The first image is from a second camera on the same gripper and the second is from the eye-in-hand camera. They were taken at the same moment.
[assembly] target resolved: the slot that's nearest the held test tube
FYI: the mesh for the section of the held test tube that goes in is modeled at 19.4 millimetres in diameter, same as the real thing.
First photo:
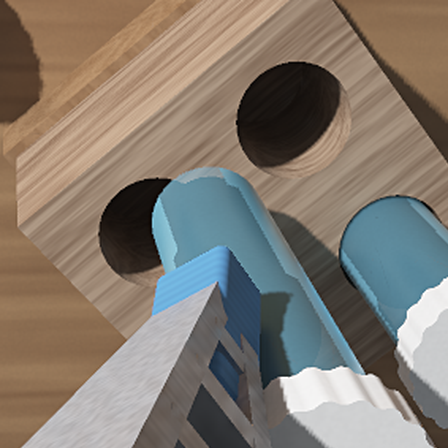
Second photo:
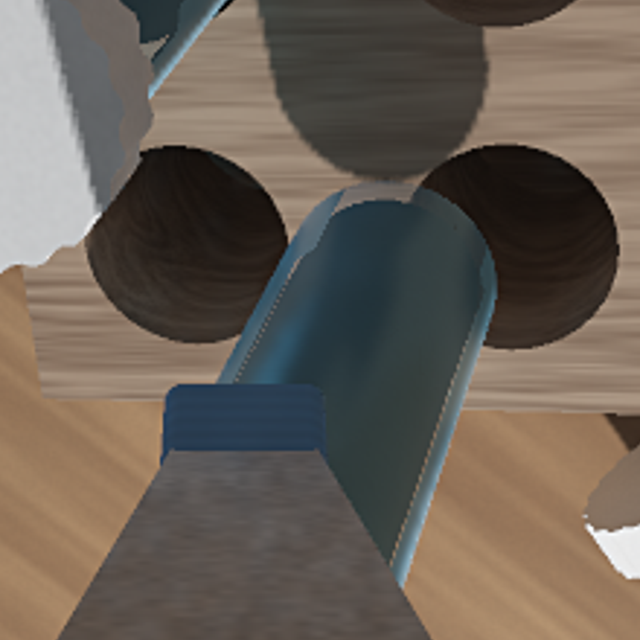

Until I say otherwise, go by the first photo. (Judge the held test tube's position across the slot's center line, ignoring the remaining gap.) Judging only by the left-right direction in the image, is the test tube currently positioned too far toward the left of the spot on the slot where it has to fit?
No

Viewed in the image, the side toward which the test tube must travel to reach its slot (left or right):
Left

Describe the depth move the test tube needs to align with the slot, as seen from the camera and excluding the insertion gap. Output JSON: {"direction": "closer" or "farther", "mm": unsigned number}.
{"direction": "farther", "mm": 2.3}

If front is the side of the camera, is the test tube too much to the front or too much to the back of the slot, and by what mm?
Too much to the front, 2.3 mm.

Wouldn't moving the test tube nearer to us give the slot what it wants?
No
